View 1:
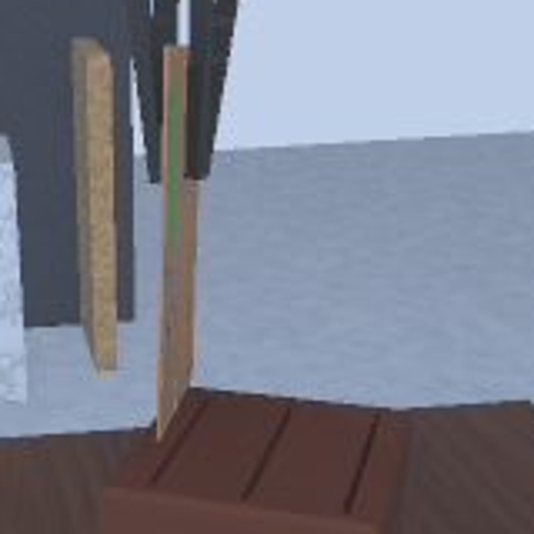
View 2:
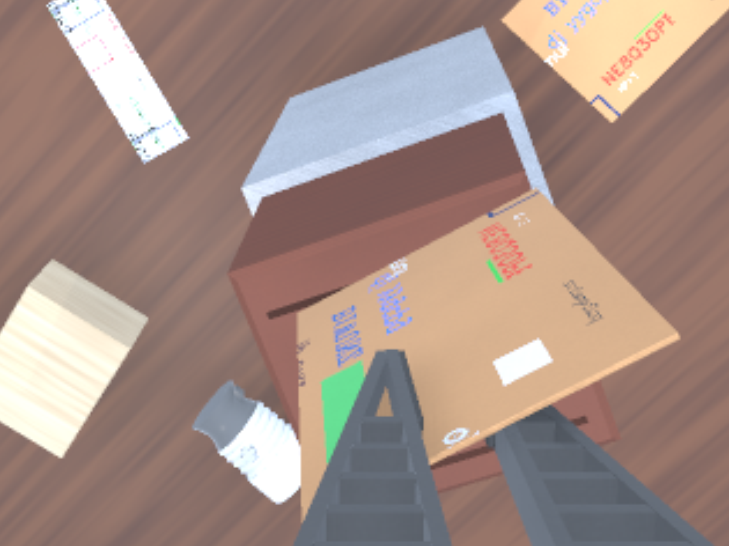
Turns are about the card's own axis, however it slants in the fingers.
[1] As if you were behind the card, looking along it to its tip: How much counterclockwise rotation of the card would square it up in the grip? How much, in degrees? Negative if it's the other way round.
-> -29

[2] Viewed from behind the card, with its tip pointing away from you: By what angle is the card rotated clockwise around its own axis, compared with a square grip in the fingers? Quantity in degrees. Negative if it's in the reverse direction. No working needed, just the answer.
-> -29

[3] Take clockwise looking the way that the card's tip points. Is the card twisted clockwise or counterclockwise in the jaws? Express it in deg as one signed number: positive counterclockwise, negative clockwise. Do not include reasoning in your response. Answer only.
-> 29
